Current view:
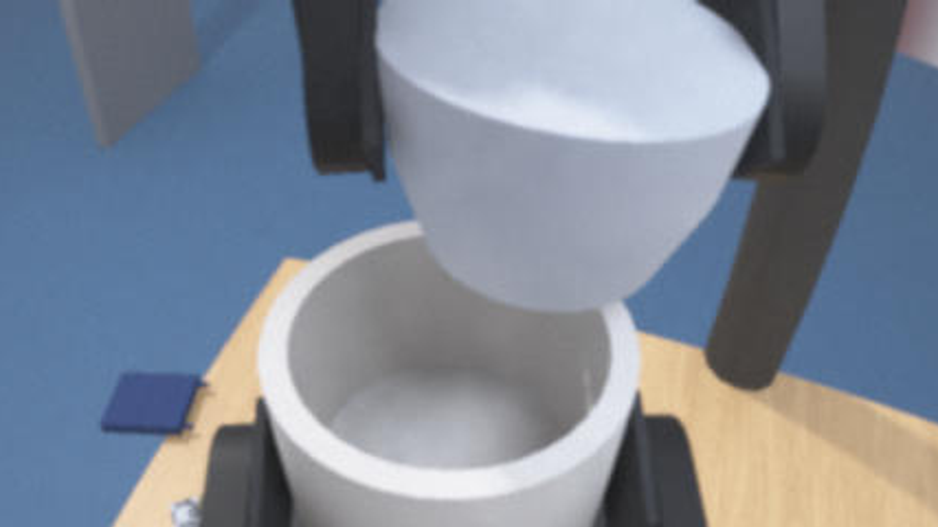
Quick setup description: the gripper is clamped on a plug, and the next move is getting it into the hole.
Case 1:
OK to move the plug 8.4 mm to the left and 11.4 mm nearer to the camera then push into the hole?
Not yet. Swing the plug's rear end 2.6 degrees further from the camera, pivoting on its leading end. Then make that move, and push it straight in.
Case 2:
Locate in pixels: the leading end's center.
(542, 225)
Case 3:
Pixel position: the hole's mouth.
(449, 335)
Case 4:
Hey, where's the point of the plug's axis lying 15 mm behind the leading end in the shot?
(563, 104)
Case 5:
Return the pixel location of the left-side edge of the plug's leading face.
(423, 213)
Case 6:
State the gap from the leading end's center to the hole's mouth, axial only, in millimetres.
5.9
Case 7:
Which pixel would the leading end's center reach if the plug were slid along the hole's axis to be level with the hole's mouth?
(537, 267)
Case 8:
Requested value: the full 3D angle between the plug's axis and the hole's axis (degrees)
3.1
